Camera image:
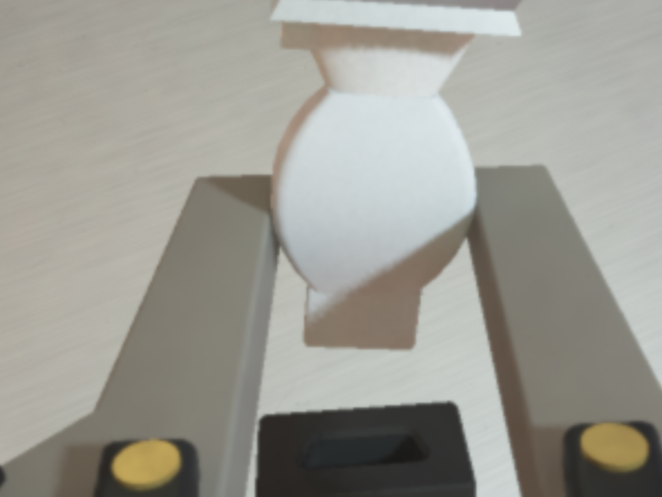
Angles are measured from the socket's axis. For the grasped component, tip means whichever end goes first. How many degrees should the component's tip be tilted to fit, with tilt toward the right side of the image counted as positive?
7°
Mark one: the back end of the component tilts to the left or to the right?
right
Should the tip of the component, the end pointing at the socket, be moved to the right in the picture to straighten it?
Yes
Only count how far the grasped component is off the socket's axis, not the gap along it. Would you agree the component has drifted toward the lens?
No
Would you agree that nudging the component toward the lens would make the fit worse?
No
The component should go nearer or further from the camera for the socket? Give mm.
Nearer, 3 mm.
